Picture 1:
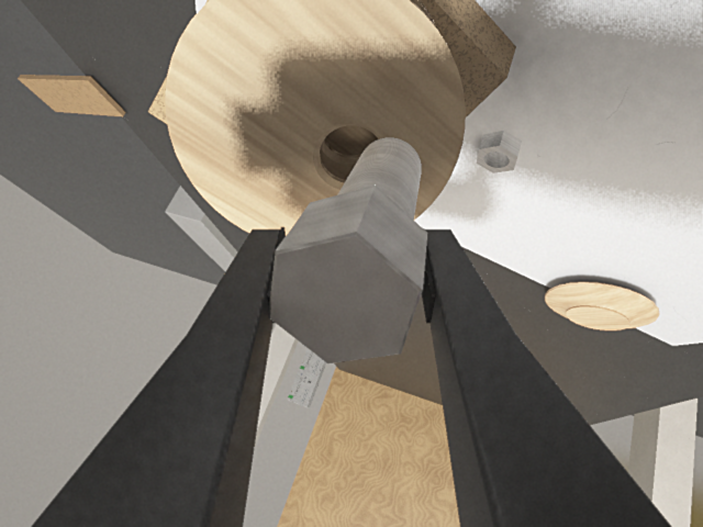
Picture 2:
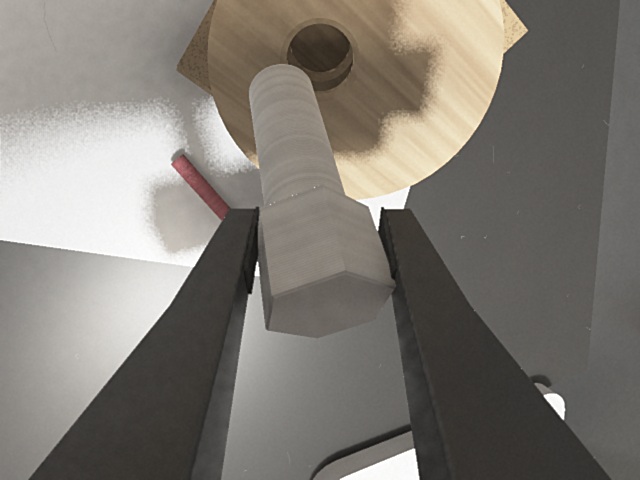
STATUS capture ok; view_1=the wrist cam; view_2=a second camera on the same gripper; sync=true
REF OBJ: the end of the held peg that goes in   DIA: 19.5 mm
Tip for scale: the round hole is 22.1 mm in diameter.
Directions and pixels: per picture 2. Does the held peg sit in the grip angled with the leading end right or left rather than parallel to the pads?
left

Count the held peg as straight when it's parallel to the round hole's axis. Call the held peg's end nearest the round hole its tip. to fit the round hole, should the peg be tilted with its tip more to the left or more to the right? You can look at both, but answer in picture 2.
right

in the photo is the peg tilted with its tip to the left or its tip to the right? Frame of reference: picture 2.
left

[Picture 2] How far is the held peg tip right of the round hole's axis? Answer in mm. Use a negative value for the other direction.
-11.2

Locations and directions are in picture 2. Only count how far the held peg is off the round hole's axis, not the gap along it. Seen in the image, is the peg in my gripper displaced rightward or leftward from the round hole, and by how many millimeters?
Leftward, 11.2 mm

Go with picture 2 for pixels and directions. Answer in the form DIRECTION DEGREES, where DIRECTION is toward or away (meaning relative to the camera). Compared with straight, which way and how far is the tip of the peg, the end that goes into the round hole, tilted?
toward 10

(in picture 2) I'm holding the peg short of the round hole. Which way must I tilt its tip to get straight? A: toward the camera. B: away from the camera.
B

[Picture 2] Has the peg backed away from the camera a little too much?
Yes

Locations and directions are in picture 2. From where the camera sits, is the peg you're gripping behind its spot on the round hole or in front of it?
Behind
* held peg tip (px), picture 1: (389,169)
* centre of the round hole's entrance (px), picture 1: (351,158)
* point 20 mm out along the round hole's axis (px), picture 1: (351,190)
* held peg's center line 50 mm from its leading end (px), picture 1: (363,242)
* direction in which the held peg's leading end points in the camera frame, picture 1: [0.19, -0.49, 0.85]
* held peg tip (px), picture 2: (281,94)
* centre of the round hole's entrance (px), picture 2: (320,62)
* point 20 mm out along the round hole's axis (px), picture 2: (320,86)
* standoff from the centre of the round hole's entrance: 15.0 mm
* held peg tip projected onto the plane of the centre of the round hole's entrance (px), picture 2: (284,76)
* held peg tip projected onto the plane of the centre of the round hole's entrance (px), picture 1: (386,146)

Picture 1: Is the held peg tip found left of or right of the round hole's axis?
right

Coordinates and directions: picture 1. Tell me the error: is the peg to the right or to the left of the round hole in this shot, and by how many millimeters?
To the right, 12.2 millimeters
